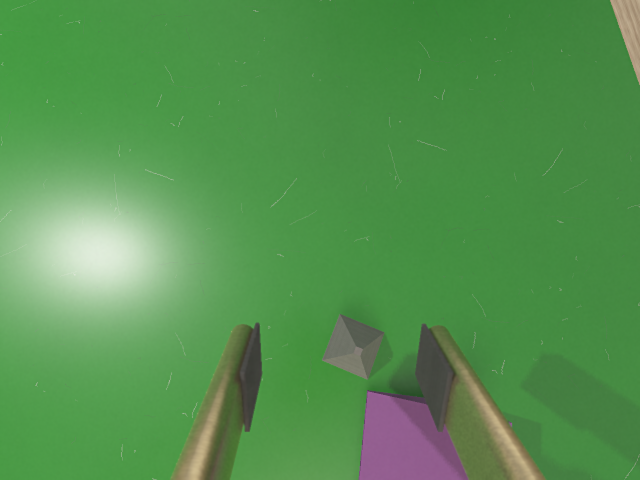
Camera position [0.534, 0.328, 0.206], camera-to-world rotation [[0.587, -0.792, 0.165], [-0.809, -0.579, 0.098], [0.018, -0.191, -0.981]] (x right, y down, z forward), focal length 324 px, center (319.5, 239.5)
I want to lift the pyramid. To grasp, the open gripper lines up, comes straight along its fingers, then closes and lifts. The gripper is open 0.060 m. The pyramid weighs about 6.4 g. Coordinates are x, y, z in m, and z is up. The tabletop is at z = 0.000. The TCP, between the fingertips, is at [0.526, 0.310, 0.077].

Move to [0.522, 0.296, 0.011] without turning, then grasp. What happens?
It slips out of the fingers as they lift.
